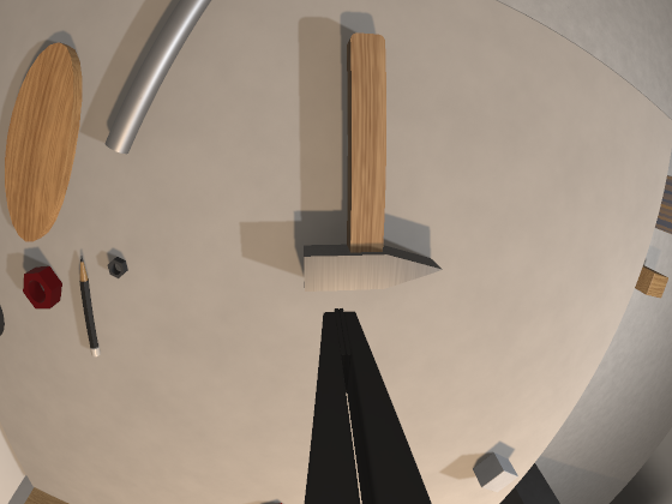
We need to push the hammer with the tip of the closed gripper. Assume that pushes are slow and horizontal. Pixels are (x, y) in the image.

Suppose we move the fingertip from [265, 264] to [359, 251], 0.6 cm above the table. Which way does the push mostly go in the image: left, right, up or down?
right

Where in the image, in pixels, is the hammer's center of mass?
[360, 255]

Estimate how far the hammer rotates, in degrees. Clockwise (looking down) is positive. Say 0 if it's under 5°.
0
